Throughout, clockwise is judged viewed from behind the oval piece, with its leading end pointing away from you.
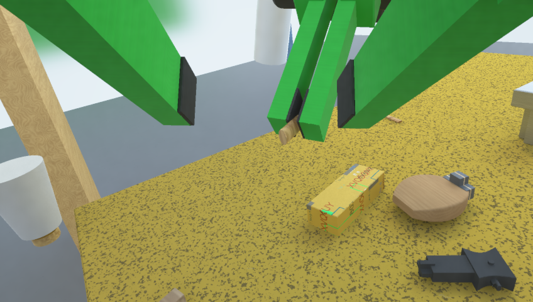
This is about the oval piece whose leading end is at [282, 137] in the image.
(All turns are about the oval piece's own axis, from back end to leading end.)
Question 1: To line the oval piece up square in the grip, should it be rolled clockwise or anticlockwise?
Anticlockwise
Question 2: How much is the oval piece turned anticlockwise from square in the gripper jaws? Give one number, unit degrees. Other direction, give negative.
-17.6
